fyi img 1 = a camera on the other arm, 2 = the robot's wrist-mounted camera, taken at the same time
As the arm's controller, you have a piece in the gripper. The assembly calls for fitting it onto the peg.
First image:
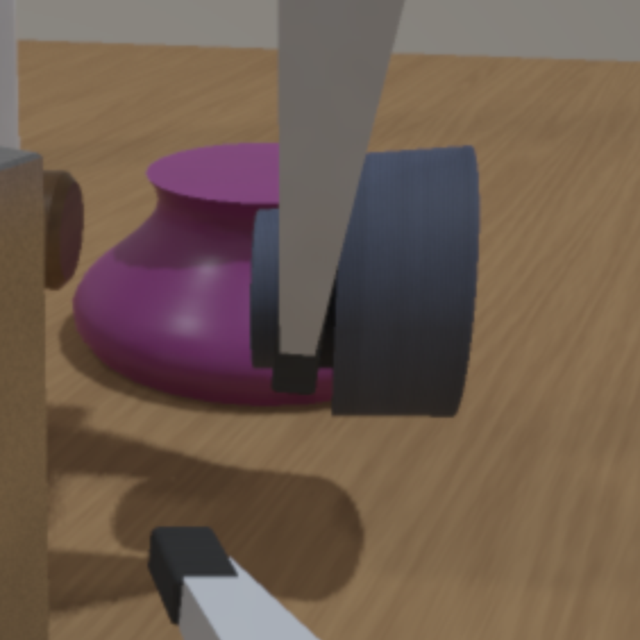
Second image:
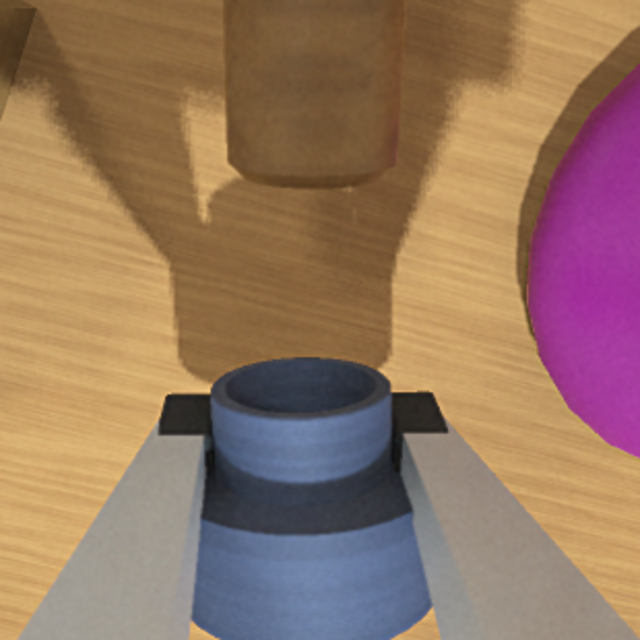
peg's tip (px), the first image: (72,231)
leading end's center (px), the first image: (255,290)
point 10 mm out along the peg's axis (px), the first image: (122,234)
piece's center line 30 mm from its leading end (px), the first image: (429,285)
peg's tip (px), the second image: (311,174)
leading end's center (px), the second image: (300,384)
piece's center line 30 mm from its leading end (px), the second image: (305,545)
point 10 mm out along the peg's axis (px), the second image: (310,245)
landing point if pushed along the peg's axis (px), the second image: (302,162)
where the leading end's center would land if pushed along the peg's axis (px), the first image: (71,278)

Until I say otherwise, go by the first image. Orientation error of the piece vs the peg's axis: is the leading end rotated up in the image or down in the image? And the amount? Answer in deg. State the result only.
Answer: down, 5°

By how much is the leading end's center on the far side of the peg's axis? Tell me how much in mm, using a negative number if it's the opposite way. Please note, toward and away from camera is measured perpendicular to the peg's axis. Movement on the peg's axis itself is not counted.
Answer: 2.2

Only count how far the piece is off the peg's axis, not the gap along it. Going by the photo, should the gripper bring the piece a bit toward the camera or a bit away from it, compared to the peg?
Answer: A bit toward the camera, 2.2 mm.
